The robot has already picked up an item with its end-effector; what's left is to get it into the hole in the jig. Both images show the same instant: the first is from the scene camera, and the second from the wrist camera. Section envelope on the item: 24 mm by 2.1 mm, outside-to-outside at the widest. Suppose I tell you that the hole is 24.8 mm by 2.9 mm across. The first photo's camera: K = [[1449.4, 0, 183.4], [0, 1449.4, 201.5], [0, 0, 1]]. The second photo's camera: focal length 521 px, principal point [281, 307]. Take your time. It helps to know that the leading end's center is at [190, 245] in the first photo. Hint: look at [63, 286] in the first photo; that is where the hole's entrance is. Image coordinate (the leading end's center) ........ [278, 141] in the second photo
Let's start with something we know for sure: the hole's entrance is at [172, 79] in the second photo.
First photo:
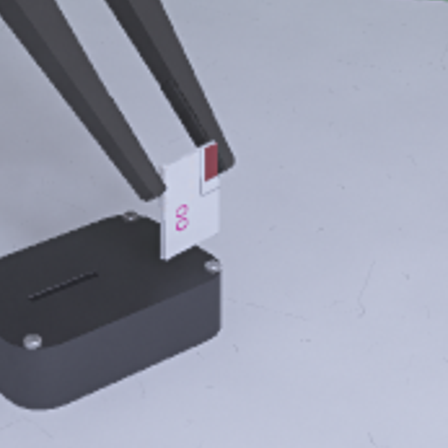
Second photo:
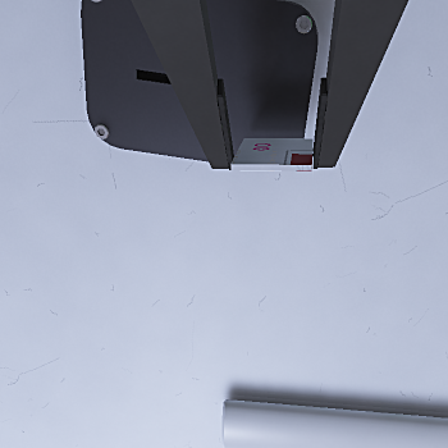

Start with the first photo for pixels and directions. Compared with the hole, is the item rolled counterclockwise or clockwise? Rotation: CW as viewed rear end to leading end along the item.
Counterclockwise

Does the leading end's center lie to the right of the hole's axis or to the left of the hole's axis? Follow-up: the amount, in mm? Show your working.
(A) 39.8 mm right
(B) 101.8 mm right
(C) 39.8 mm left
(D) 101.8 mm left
Leading end at [190, 245], hole at [63, 286]
Gap along the axis ≈ 6.4 mm
Pushed straight in, it lands at [190, 262]
Its miss has a component of 127.1 px right
Scale that way ≈ 3.19 px/mm
Offset = 127.1 / 3.19 = 39.8 mm
Final answer: A

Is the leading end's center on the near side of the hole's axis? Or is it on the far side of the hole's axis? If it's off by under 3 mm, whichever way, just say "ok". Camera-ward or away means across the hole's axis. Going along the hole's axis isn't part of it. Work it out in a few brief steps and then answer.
The first photo: leading end at [190, 245], hole at [63, 286]
The second photo: leading end at [278, 141], hole at [172, 79]
Let g be the gap along the axis, d the offset away from the first photo's camera, and s the offset to the right in the first photo
s ≈ 39.8 mm
In the first photo it looks 10.3 mm out along the axis: 0.86 g + 0.51 d - 0.03 s = 10.3
In the second photo it looks -21.7 mm out along the axis: 0.28 g - 0.9 d - 0.33 s = -21.7
Solving: g = 6.5 mm, d = 11.5 mm
Final answer: Far side
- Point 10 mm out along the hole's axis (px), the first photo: [62, 258]
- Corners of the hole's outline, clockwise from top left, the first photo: [27, 297], [94, 271], [99, 275], [32, 301]
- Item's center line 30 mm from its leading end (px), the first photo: [189, 159]
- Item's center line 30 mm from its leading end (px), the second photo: [271, 165]
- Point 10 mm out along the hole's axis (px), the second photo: [165, 84]
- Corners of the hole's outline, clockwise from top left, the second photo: [136, 69], [208, 80], [208, 89], [136, 78]
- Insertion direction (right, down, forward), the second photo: [0.06, -0.51, 0.85]
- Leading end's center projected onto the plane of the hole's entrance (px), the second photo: [279, 136]
